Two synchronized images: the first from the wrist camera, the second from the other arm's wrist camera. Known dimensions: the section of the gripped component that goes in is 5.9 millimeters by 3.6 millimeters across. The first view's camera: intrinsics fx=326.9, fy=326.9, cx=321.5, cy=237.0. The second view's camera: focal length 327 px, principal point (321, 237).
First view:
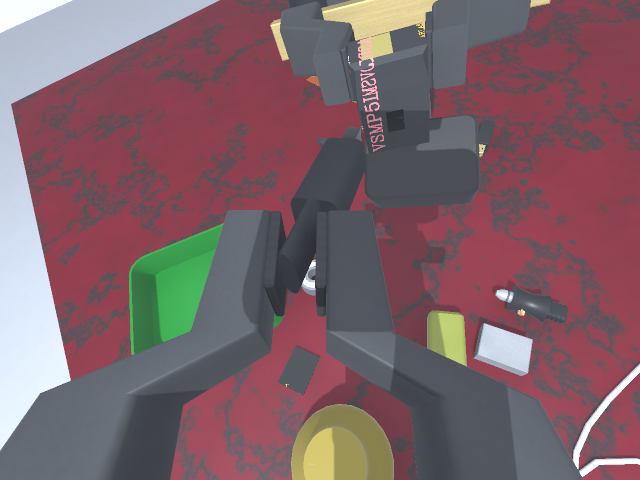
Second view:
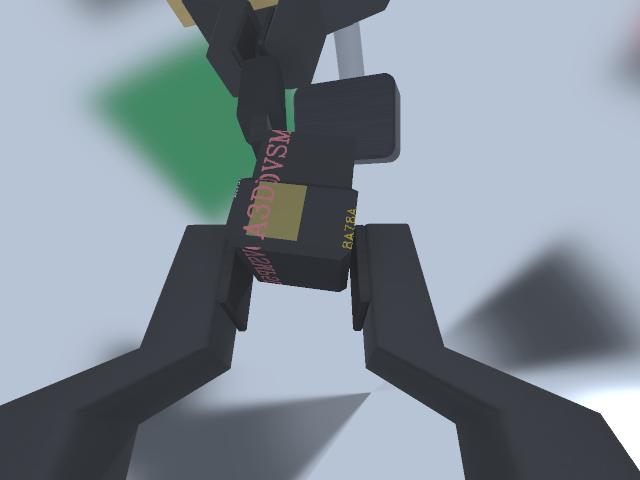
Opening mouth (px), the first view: (395, 121)

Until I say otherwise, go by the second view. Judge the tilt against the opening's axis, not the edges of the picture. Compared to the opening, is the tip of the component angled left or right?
Right.

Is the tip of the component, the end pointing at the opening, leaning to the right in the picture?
Yes
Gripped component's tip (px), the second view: (262, 151)
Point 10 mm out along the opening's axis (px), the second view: (320, 128)

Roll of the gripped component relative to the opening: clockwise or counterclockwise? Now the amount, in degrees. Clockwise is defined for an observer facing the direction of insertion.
Clockwise, 6°

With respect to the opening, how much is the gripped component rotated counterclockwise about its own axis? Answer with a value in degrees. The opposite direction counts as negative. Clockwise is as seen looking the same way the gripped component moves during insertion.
-6
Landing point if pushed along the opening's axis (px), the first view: (354, 133)
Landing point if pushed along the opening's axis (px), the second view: (260, 156)
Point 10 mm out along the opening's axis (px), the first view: (399, 148)
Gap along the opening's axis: 1 mm

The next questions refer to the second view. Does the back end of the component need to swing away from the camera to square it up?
No

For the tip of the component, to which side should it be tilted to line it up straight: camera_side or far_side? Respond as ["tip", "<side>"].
["tip", "far_side"]

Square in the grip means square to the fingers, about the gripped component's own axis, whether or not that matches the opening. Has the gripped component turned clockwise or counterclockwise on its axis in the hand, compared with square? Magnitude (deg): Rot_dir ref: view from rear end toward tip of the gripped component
Counterclockwise, 7°

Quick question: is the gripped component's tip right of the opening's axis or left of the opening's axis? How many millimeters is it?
Left, 11 mm

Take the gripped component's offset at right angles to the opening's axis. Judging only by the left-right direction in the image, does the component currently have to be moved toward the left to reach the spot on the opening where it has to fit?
No
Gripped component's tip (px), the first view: (354, 136)
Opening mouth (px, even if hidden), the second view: (313, 165)
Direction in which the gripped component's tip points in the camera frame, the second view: [0.10, 0.78, -0.62]

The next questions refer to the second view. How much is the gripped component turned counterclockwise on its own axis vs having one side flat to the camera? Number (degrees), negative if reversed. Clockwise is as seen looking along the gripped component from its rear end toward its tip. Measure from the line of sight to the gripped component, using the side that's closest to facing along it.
-17

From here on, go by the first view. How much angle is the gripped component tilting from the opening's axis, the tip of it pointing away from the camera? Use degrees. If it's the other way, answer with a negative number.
14

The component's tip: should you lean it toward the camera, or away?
toward
